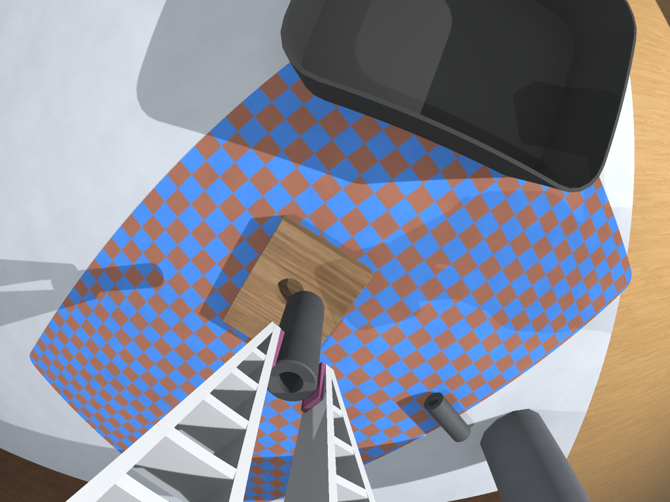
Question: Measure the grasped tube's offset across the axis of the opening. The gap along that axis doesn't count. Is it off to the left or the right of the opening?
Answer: right
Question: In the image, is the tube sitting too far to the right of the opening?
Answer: Yes
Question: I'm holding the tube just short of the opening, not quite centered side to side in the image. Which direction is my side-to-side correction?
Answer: Leftward.
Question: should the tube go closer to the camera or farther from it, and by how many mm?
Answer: farther from the camera, 25.0 mm
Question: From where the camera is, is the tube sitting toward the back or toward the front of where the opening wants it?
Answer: front
